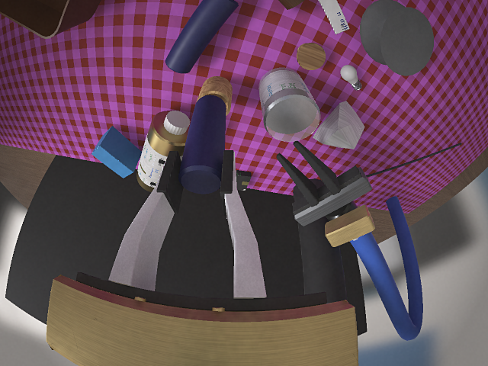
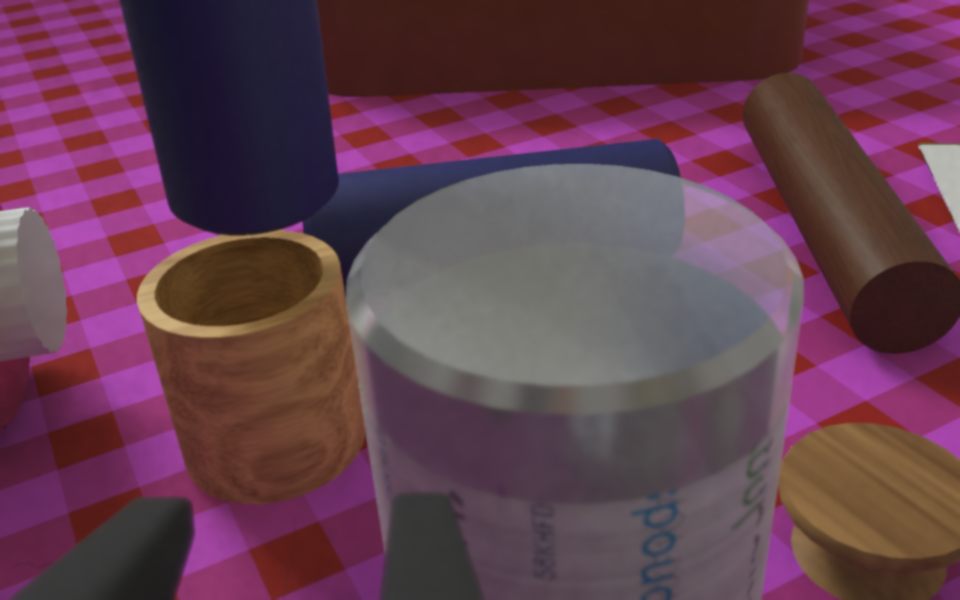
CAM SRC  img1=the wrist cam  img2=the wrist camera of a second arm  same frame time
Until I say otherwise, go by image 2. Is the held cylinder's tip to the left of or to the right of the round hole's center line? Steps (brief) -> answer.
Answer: Tip at (256, 198), round hole at (239, 278)
Gap along the axis ≈ 13.6 mm
Pushed straight in, it lands at (269, 263)
Its miss has a component of 31.9 px right
Scale that way ≈ 5.56 px/mm
Offset = 31.9 / 5.56 = 5.7 mm
Answer: right
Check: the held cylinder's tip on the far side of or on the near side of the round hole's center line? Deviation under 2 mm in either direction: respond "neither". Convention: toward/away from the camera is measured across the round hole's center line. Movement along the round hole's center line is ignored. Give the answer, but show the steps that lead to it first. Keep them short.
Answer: Image 2: tip at (256, 198), round hole at (239, 278)
Image 1: tip at (210, 107), round hole at (213, 106)
Let g be the gap along the axis, d the offset away from image 2's camera, and s the offset to the right in image 2
s ≈ 5.7 mm
In image 2 it looks 13.5 mm out along the axis: 0.86 g + 0.5 d - 0.01 s = 13.5
In image 1 it looks -2.2 mm across the axis (right is positive): -0.98 d + 0.21 s = -2.2
Solving: g = 13.7 mm, d = 3.5 mm
Answer: far side
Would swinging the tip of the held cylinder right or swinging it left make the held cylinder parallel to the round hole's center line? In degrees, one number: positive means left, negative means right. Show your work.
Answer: Tip at (256, 198)
30 mm back along its center line: (226, 35)
If it were straight, that would be at (222, 33)
The difference has a component of 3.5 px right
At about 6.31 px/mm, that's 3.5 / 6.31 = 0.6 mm
Its back end leans asin(0.6 / 30) = 1° that way, so its tip points left
Answer: -1
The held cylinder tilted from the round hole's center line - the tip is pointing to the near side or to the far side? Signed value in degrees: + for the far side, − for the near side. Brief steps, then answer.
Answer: Tip at (256, 198)
30 mm back along its center line: (226, 35)
If it were straight, that would be at (222, 33)
The difference has a component of 2.0 px to the near side
At about 1.89 px/mm, that's 2.0 / 1.89 = 1.1 mm
Its back end leans asin(1.1 / 30) = 2° that way, so its tip points to the far side
Answer: +2
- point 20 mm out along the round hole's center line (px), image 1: (211, 116)
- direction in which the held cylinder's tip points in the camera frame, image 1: [-0.05, -0.81, 0.58]
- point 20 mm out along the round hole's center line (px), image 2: (217, 179)
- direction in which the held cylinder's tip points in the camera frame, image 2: [0.03, 0.82, 0.57]
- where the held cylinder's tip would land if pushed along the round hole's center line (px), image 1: (212, 100)
